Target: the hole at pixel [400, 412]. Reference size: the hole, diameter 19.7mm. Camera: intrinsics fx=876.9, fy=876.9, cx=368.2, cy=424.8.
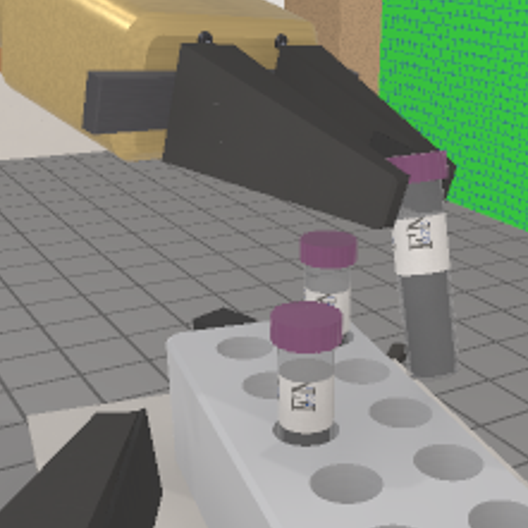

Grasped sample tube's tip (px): x=434, y=374
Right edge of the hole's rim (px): x=432, y=414
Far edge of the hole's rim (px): x=402, y=397
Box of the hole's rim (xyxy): [368, 397, 432, 428]
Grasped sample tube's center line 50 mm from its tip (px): x=416, y=208
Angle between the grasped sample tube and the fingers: 61°
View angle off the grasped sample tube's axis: 76°
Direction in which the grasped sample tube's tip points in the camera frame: [0.12, 0.95, 0.30]
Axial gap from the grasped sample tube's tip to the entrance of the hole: 1.04 cm
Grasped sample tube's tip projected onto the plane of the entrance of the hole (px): x=431, y=404

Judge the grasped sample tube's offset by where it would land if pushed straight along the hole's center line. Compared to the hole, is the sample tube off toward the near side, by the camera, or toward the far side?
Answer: Toward the far side, 6.6 mm.

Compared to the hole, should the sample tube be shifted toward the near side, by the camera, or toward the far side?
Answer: Toward the near side, 6.6 mm.

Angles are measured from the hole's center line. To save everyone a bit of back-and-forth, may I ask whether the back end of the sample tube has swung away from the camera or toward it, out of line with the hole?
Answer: Away

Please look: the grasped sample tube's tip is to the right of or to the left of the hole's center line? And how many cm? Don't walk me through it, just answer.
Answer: Right, 0.94 cm
